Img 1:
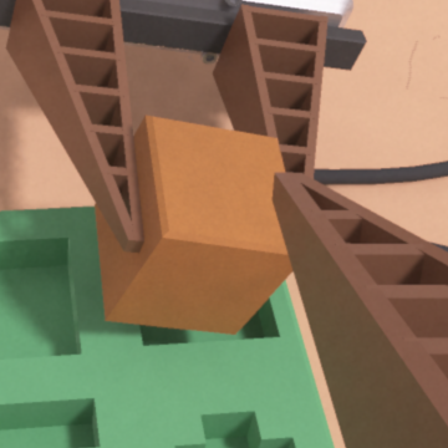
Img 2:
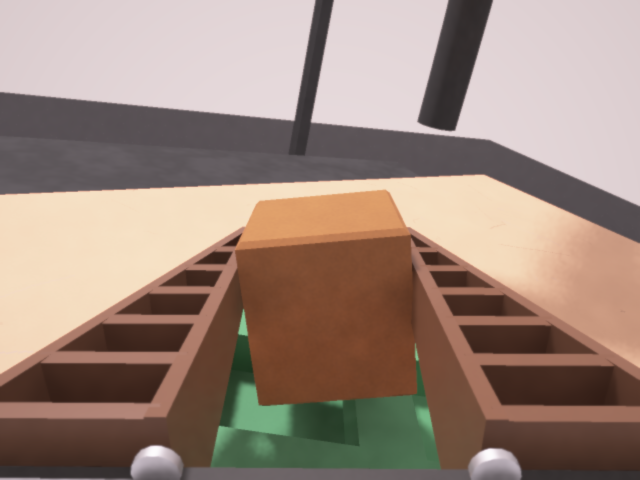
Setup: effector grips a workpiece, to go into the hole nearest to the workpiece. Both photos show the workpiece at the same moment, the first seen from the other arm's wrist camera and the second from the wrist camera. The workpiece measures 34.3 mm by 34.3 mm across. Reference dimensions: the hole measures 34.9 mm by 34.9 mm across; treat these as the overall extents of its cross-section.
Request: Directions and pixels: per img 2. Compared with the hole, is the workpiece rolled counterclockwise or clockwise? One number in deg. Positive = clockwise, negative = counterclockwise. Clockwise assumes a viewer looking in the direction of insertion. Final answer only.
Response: 1
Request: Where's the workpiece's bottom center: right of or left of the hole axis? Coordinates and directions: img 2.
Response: right
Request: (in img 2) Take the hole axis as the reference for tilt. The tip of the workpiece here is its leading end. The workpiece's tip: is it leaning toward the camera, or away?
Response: toward
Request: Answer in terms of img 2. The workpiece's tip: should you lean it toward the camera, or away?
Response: away
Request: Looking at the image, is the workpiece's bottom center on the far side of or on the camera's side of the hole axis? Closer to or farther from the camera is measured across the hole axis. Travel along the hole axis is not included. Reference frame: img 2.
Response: far side
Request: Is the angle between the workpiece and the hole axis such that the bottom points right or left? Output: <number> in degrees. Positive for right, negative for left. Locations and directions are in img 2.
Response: 17
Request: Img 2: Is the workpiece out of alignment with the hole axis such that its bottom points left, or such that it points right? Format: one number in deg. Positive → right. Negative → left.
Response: 17
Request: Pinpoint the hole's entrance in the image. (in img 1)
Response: (199, 285)
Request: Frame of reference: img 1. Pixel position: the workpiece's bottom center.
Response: (161, 270)
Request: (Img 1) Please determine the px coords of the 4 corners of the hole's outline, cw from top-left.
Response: (125, 237), (251, 230), (280, 337), (143, 346)
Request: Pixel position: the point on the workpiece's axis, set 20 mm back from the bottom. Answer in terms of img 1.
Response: (193, 226)
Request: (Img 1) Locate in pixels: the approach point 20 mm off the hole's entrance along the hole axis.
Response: (209, 236)
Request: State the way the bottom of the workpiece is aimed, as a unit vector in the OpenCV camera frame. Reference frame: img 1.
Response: [-0.31, 0.58, 0.75]
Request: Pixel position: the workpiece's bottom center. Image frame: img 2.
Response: (336, 361)
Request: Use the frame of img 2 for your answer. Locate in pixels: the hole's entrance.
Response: (286, 383)
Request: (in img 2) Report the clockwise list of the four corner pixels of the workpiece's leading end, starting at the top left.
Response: (277, 334), (392, 325), (410, 395), (265, 406)
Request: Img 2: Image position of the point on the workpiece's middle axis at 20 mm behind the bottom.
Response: (329, 287)
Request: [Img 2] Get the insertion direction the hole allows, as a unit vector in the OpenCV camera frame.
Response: [-0.19, 0.90, 0.40]
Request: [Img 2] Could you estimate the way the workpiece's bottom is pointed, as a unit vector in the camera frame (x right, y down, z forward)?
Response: [0.09, 0.94, 0.32]
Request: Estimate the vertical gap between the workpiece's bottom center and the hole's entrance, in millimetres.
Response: 8.3
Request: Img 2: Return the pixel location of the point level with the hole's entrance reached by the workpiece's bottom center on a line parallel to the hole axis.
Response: (329, 387)
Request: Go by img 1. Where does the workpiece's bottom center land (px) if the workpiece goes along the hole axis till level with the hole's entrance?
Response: (158, 290)
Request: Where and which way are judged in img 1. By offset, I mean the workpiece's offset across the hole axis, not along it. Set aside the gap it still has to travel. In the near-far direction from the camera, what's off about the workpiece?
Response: It's too near the camera.
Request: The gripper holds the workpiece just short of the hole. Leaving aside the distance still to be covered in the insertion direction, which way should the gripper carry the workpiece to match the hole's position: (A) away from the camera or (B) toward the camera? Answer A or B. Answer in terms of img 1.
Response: A
